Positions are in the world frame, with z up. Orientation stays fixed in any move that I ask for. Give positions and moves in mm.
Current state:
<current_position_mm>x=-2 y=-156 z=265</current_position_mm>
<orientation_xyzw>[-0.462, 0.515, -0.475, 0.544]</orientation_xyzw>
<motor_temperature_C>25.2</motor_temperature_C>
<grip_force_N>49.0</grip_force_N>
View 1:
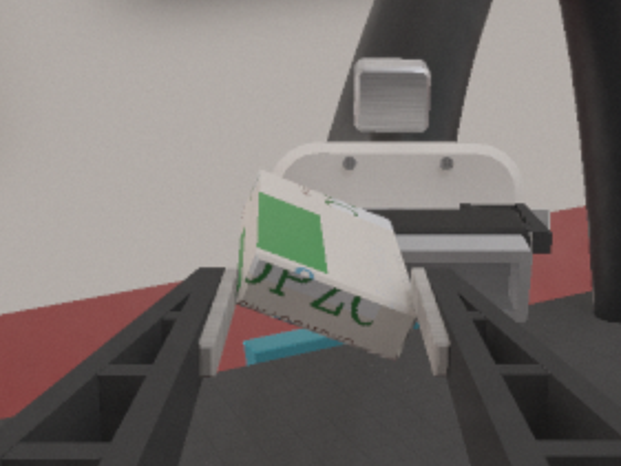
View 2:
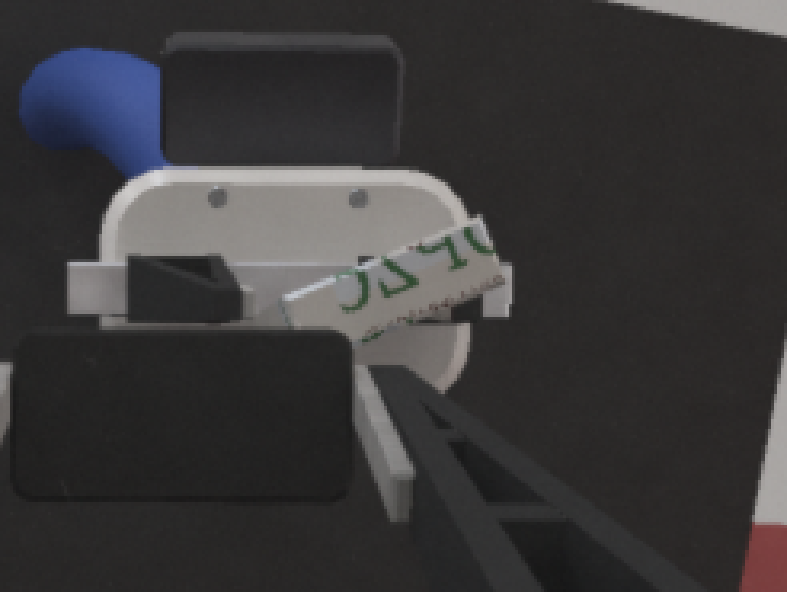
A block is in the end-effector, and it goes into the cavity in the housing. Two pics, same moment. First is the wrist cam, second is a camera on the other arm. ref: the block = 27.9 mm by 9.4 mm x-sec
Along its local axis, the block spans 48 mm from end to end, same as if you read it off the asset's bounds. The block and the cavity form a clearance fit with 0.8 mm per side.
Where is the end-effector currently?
x=-2 y=-156 z=265
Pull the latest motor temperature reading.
25.2 C
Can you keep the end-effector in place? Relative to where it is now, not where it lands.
x=0 y=0 z=0
